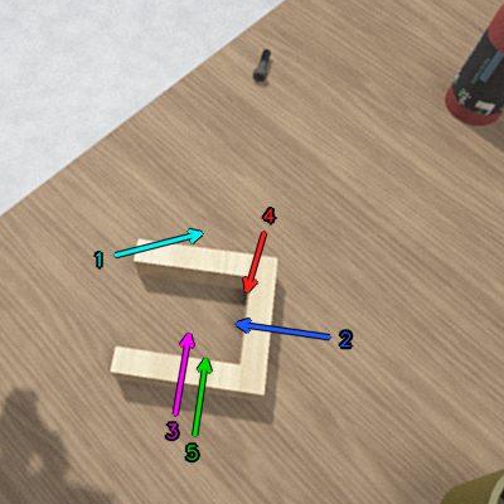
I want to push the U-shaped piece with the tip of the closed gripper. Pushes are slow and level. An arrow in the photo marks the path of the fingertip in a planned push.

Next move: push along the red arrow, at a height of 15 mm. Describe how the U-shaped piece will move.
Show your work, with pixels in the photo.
The push goes from [264, 233] to [247, 289].
In the photo, it goes mostly down.
The center of mass is at [211, 320].
The push's line passes right of the center of mass.
Pushing down, right of the center of mass, turns it clockwise.
Answer: It slides, and turns clockwise by about 5° (seen from above).
